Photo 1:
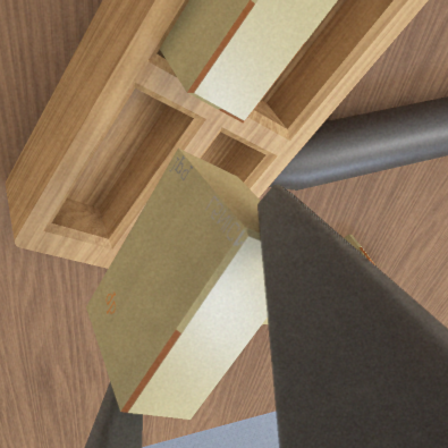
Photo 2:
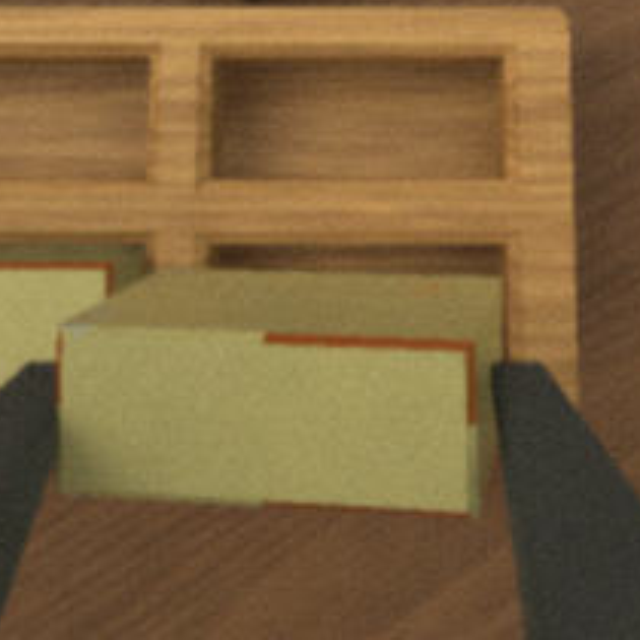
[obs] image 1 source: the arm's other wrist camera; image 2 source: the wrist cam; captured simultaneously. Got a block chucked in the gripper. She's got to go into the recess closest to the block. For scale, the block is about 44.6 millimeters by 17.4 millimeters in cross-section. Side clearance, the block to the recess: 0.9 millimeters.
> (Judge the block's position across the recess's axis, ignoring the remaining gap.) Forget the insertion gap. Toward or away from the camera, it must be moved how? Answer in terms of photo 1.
Away from the camera
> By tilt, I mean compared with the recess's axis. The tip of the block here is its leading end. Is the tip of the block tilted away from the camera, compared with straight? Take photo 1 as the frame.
Yes
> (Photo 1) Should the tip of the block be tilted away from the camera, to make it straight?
No
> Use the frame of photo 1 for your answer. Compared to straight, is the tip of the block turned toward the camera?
No
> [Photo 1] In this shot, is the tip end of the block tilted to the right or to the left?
It's tilted to the left.
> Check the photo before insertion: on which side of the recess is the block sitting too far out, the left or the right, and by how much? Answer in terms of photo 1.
The right, 2.6 mm
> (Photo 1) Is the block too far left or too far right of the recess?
right
